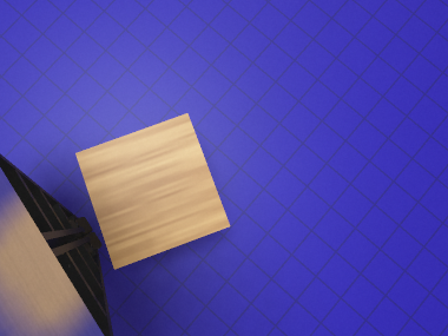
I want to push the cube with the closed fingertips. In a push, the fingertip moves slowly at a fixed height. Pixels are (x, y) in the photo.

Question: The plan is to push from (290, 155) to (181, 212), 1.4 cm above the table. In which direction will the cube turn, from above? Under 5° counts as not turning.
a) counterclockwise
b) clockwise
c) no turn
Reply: b

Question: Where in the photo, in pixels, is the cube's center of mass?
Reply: (154, 190)

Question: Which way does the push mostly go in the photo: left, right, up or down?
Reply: left
